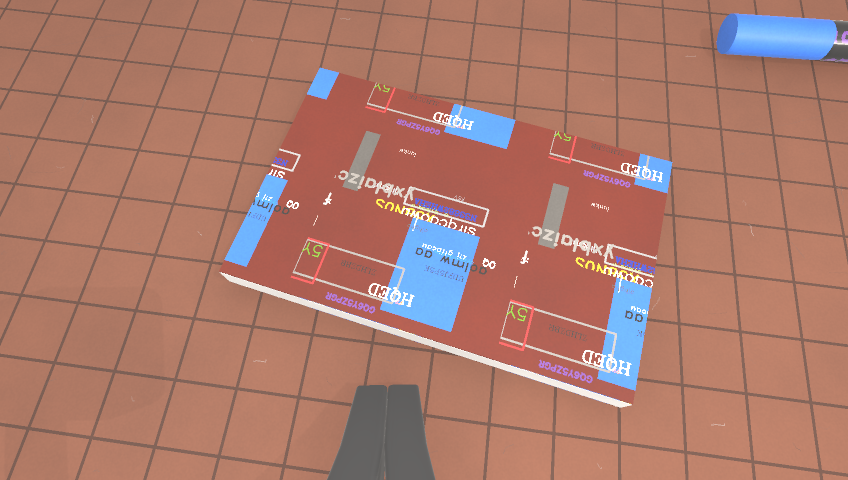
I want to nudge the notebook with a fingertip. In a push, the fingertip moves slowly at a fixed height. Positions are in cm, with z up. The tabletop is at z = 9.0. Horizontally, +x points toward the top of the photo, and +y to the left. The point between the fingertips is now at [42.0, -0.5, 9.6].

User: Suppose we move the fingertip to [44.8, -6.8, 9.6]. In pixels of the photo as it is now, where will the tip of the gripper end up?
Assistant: [574, 315]

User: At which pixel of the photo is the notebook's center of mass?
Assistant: [455, 221]

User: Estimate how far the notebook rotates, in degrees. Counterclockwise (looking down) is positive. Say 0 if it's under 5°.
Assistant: 19

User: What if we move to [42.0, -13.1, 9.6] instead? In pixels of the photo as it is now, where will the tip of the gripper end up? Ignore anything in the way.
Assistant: [780, 402]
